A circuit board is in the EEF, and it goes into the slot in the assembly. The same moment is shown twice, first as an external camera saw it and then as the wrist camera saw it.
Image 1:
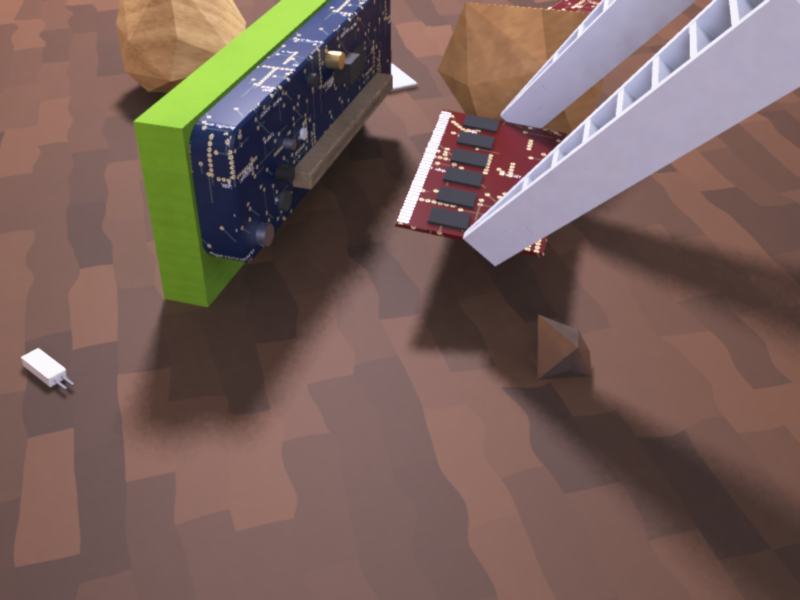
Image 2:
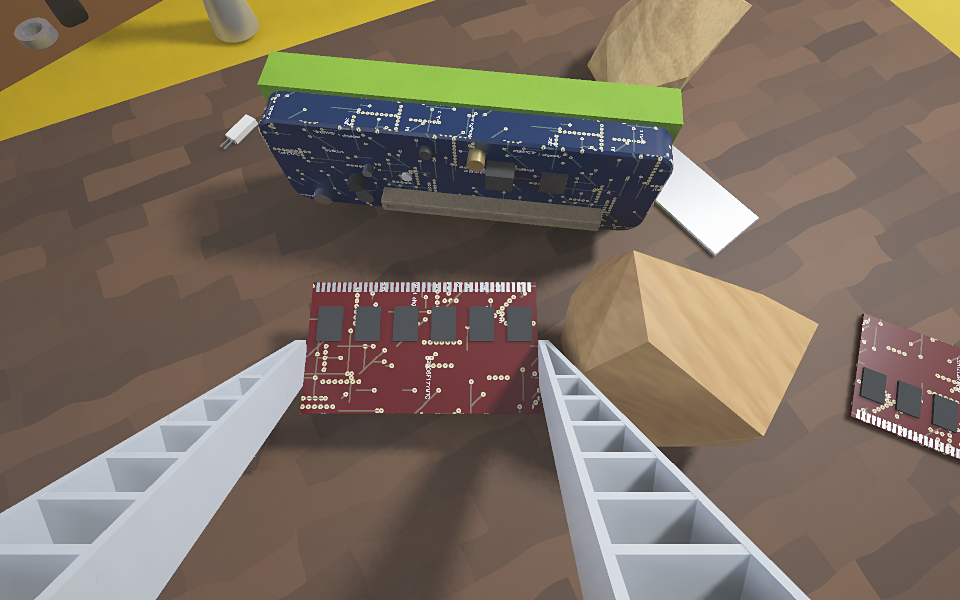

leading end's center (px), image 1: (420,162)
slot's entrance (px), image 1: (355,127)
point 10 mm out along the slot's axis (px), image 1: (380,130)
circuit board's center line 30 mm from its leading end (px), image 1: (503,179)
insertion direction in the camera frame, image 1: [-0.95, -0.17, 0.26]
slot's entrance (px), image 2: (490,216)
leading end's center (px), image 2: (424,282)
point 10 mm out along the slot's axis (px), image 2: (487,237)
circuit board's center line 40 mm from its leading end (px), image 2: (421,388)
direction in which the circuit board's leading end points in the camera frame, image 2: [0.00, -0.96, 0.27]
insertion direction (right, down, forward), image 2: [0.11, -0.92, 0.38]
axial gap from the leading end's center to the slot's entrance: 32.6 mm
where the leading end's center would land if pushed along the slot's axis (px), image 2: (437,210)
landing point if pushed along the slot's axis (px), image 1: (334,150)
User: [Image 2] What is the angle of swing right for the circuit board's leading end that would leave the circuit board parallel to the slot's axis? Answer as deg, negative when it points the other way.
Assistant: 7
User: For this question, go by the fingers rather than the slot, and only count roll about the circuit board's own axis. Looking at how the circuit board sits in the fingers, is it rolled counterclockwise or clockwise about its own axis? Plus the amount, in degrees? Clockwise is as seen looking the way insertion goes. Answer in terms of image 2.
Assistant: 0°
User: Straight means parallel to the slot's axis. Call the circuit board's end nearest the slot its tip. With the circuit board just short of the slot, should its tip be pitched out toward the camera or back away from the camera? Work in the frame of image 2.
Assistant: Back away from the camera
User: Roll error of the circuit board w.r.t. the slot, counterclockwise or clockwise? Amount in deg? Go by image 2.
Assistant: 0°
